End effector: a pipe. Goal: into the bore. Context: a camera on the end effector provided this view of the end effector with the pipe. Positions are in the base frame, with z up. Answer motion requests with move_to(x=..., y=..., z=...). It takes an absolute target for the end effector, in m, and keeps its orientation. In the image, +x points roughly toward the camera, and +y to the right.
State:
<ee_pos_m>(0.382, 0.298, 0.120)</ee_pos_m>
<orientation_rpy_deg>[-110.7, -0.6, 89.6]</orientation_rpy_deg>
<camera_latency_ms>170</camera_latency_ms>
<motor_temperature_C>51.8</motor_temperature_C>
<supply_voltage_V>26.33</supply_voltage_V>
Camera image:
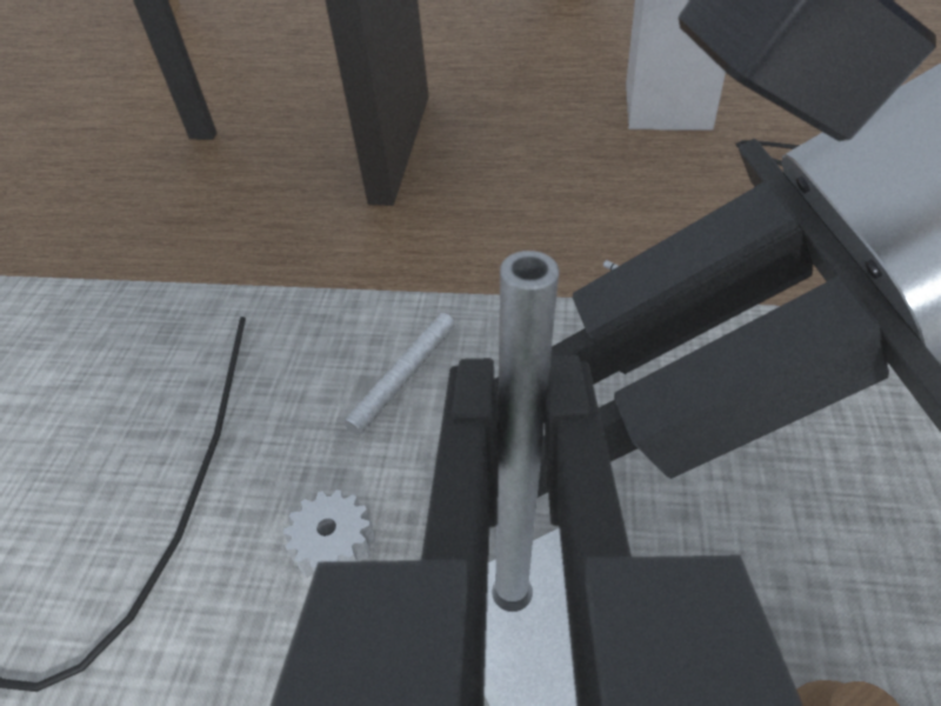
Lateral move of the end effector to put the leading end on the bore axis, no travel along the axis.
move_to(x=0.378, y=0.298, z=0.120)

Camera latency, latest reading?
170 ms
